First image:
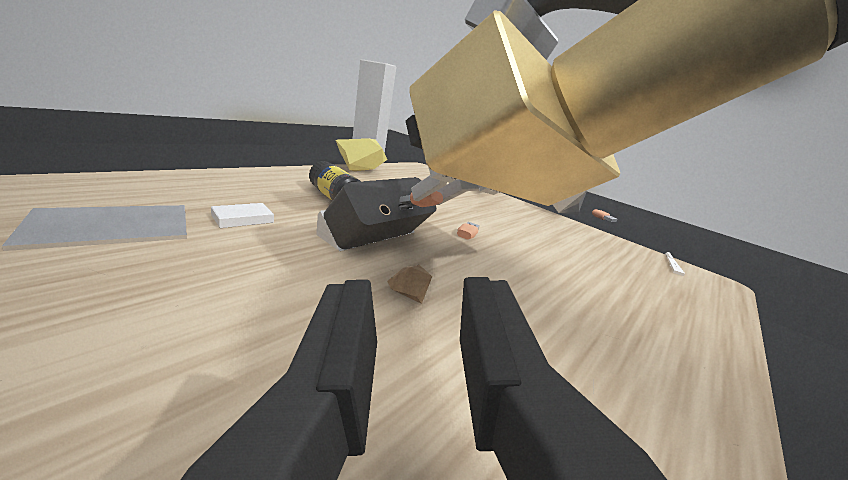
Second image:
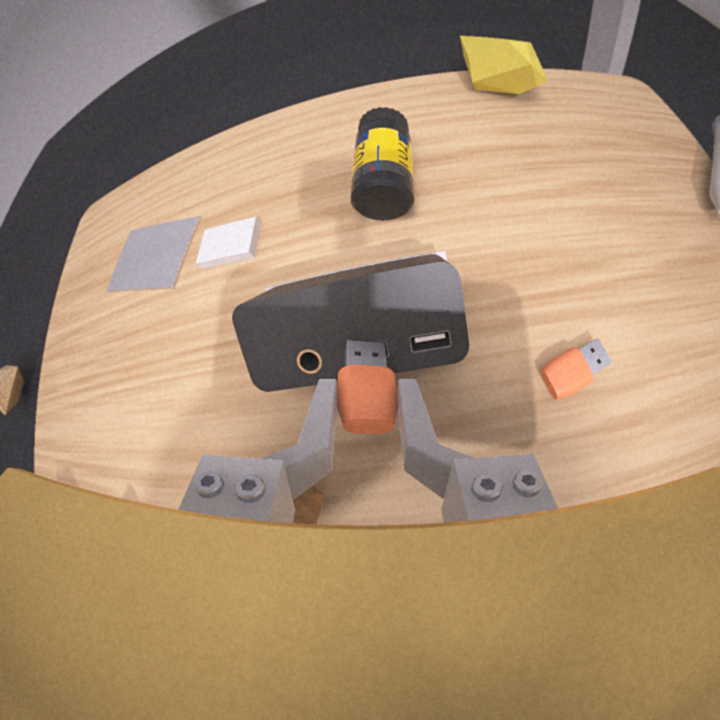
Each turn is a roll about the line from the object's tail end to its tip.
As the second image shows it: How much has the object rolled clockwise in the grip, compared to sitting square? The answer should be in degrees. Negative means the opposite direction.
+8
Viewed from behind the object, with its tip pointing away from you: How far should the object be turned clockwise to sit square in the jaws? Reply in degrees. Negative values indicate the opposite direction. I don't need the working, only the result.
-8
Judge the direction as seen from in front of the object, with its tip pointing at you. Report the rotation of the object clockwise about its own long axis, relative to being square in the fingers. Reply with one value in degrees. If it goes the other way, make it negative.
-8
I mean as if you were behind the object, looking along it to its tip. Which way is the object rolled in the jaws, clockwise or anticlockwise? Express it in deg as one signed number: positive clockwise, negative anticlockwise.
+8
